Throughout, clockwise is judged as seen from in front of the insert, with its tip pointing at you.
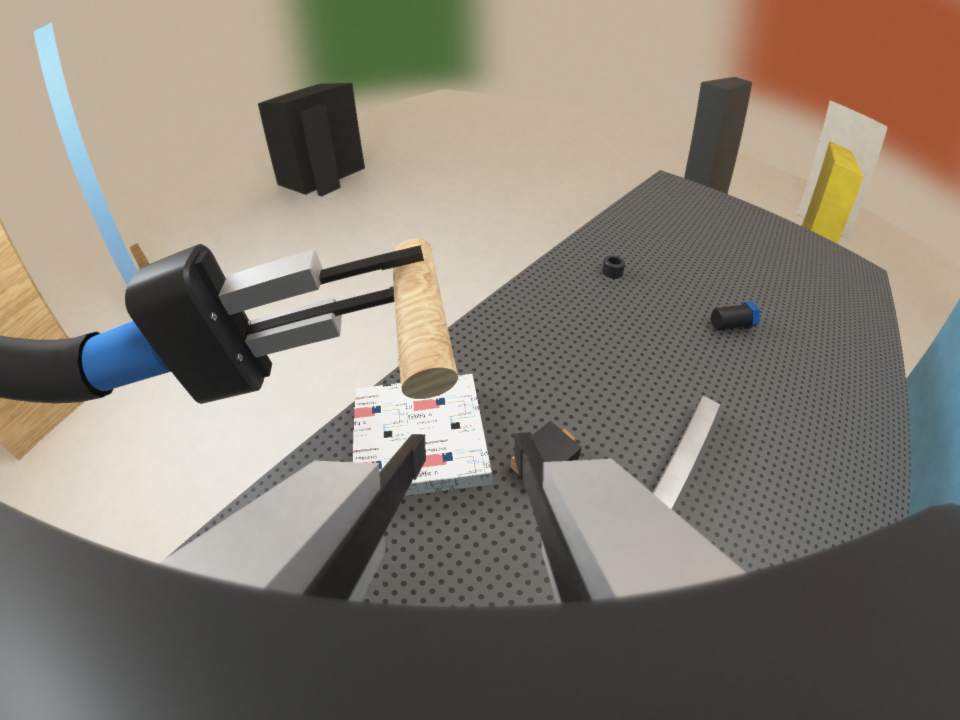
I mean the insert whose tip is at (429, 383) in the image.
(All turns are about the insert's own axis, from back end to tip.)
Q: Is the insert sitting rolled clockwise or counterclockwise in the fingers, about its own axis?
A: counterclockwise
